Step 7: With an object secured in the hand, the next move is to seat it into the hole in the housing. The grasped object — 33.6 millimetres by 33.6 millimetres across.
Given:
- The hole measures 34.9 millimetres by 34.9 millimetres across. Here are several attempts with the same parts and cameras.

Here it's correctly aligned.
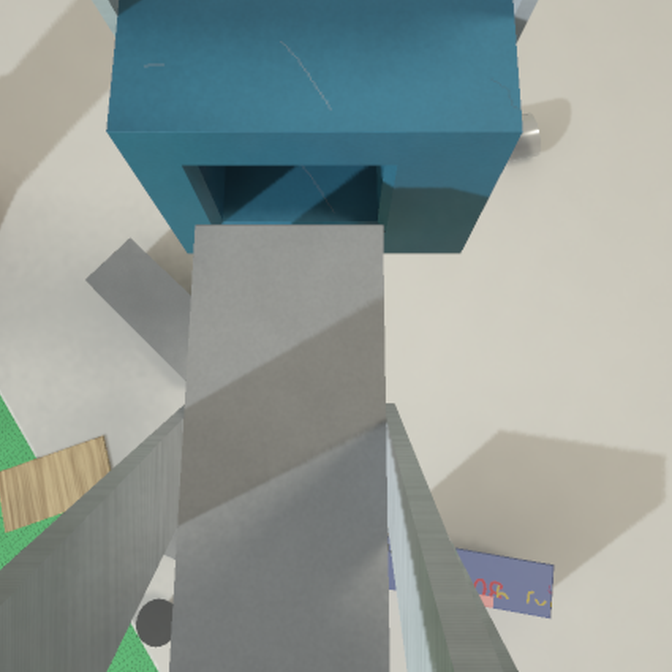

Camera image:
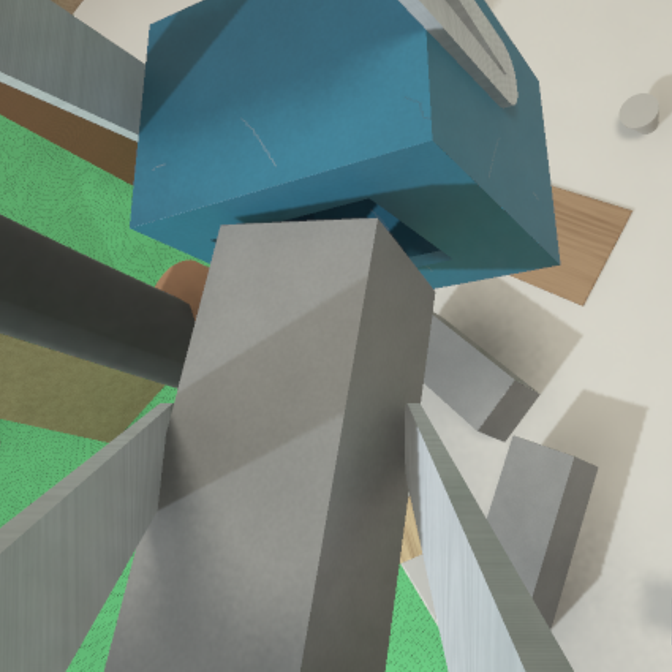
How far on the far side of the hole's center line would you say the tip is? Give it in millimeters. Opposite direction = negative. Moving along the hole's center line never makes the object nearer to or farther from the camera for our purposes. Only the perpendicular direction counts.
-10.0
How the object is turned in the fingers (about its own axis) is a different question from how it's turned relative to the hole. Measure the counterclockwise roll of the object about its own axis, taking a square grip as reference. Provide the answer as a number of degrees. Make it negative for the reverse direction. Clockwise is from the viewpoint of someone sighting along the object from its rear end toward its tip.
24.1
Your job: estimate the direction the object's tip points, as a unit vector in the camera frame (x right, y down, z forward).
[0.17, -0.90, 0.40]

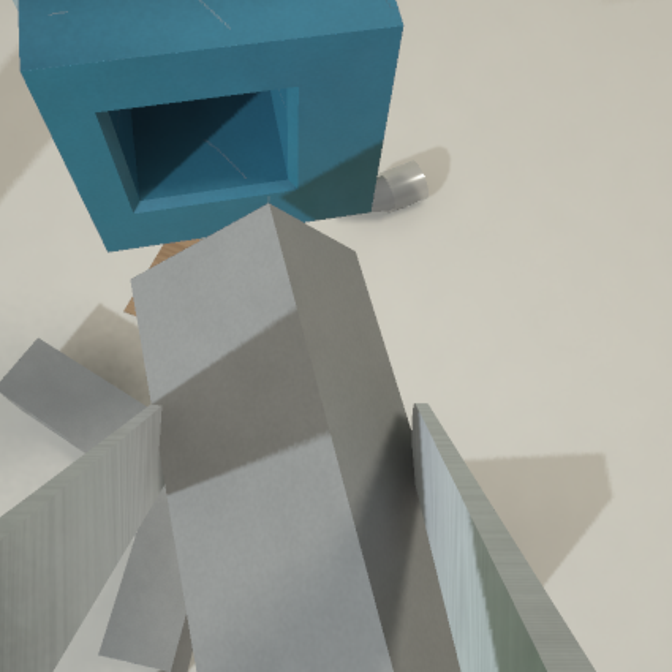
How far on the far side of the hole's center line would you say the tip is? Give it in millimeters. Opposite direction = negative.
4.1
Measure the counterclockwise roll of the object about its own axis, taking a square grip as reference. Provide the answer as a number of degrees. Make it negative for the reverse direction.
29.8
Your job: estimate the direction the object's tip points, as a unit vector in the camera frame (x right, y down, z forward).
[-0.26, -0.87, 0.42]

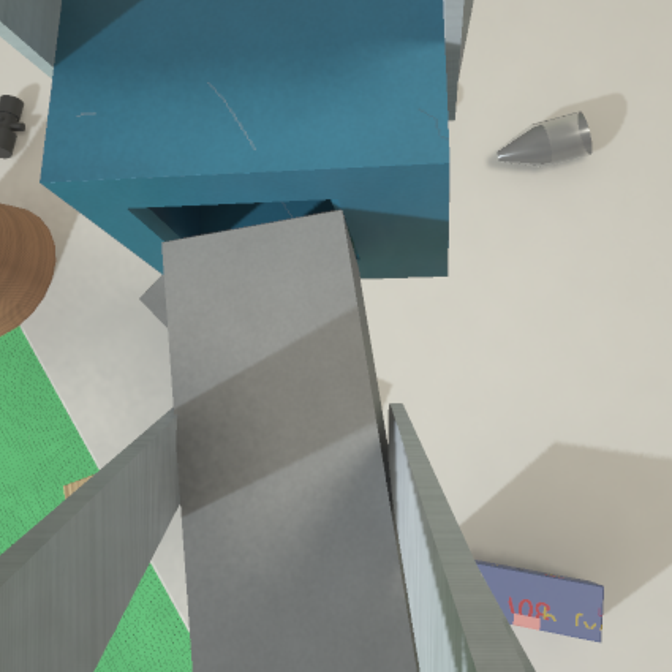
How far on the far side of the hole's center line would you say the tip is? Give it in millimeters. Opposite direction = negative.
0.5
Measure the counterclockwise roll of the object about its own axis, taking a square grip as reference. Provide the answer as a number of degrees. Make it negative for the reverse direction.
6.3
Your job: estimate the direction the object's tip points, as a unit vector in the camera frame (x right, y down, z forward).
[-0.15, -0.93, 0.35]

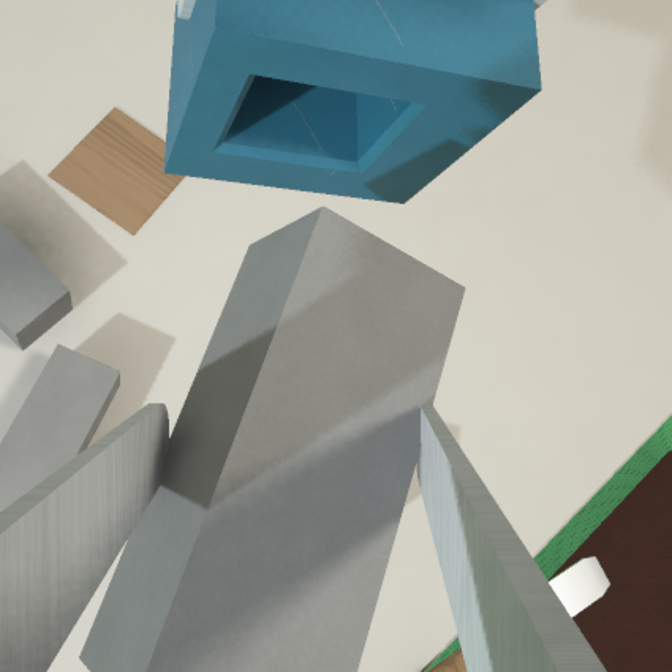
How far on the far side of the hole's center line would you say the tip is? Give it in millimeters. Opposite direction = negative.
-8.8
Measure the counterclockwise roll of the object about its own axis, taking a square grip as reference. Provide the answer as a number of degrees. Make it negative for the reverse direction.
-31.0
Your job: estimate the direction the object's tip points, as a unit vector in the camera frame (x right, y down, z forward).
[0.31, -0.87, 0.39]

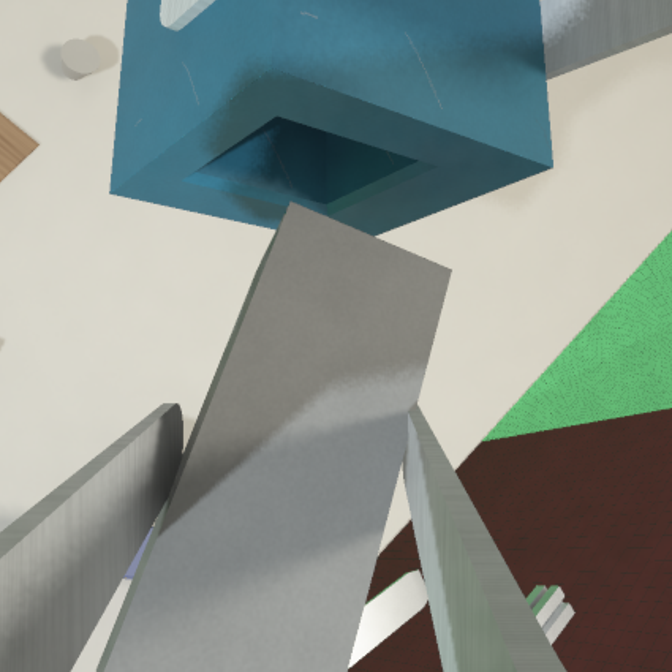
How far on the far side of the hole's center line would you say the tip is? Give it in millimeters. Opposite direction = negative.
4.2
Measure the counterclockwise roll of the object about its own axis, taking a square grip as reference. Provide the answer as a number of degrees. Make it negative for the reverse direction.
-17.1
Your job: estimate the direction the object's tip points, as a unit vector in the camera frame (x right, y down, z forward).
[0.29, -0.83, 0.47]

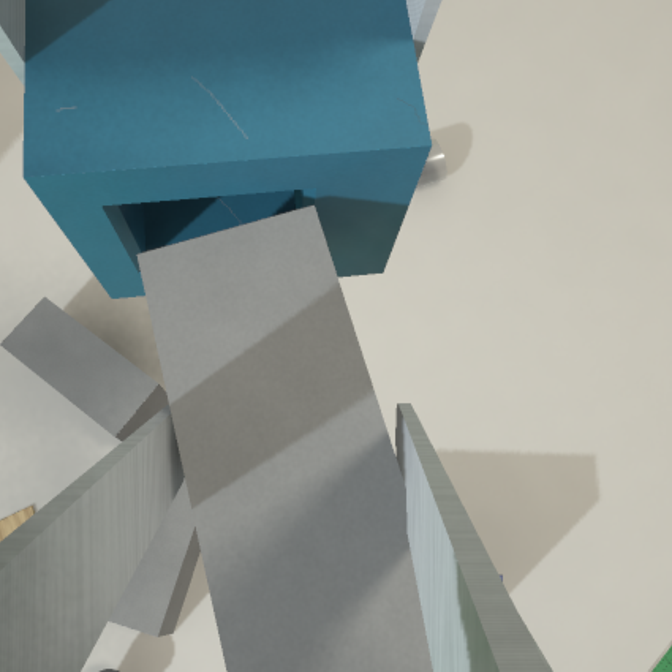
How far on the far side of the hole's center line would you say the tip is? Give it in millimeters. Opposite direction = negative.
0.1
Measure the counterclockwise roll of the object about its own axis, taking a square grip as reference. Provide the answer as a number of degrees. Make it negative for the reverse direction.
1.0
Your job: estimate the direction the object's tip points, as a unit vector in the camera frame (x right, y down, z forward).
[-0.29, -0.88, 0.38]

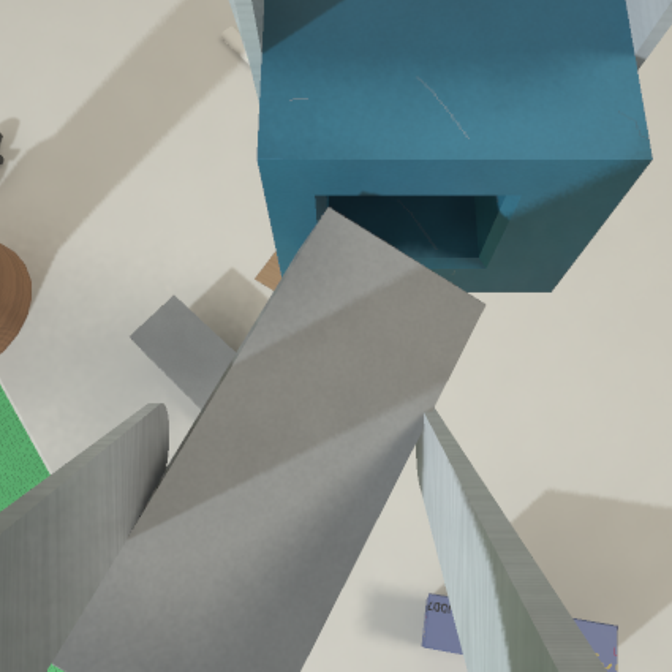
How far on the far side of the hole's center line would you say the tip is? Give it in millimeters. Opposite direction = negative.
-4.9
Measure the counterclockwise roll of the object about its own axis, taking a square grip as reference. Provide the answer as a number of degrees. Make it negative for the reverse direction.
-13.9
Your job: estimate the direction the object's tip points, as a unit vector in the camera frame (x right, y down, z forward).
[0.48, -0.82, 0.30]
